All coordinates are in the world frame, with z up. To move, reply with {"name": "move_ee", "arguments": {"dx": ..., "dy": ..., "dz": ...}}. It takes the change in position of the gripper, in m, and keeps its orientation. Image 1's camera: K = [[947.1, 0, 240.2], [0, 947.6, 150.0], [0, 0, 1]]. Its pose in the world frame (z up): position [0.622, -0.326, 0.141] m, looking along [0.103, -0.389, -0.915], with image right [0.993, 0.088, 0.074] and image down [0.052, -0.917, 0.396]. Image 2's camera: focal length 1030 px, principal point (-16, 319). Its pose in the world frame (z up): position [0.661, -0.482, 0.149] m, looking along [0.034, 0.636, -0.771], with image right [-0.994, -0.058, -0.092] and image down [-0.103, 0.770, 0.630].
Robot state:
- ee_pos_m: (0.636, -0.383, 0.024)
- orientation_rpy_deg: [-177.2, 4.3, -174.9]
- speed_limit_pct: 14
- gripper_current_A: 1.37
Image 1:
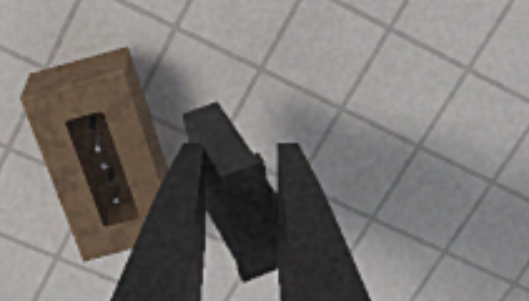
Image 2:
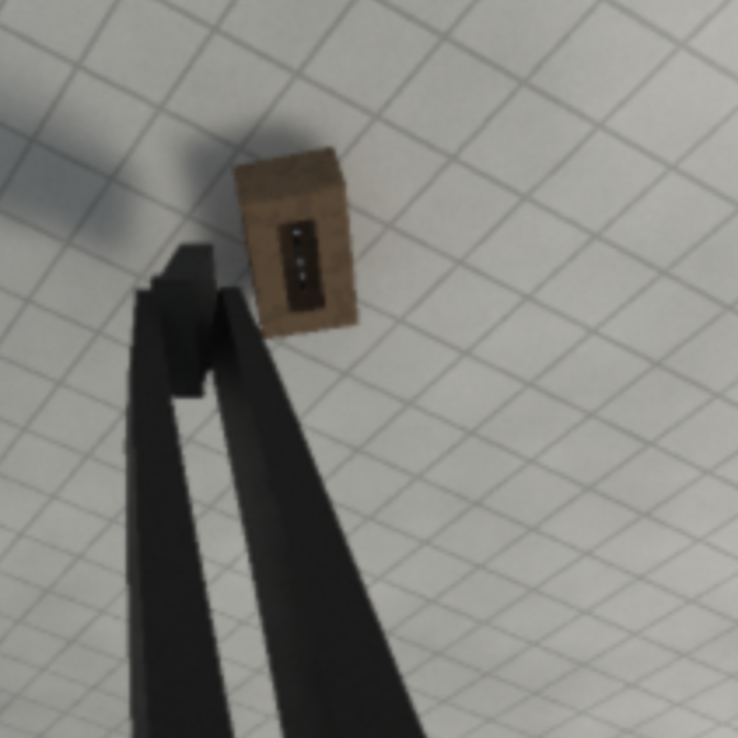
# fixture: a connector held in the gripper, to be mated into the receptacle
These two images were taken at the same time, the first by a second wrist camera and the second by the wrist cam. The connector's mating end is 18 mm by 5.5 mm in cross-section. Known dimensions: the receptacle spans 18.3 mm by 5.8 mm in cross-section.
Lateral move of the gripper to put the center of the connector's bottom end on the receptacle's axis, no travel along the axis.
{"name": "move_ee", "arguments": {"dx": -0.016, "dy": -0.005, "dz": 0.000}}
